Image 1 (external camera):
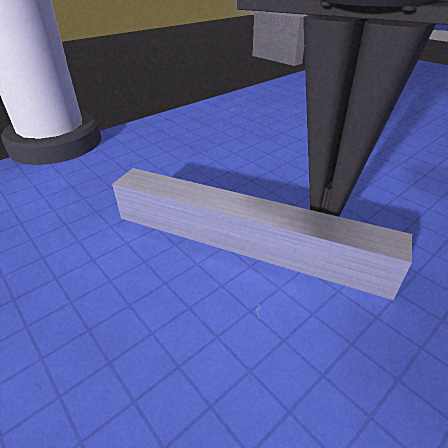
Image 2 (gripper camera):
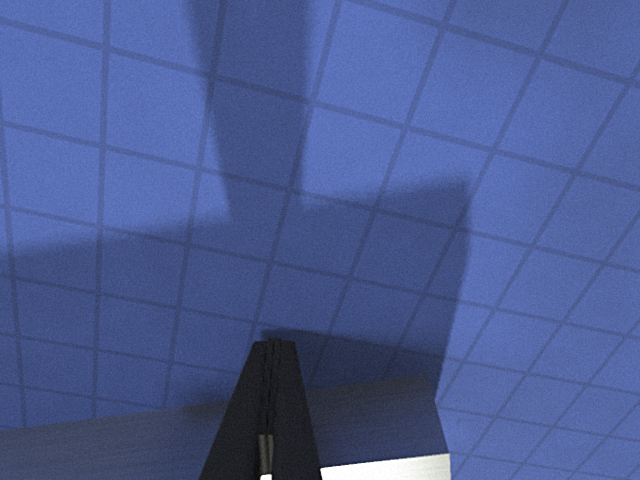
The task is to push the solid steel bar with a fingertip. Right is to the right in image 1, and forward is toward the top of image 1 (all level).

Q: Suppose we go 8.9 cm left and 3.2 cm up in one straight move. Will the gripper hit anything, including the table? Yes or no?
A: Yes
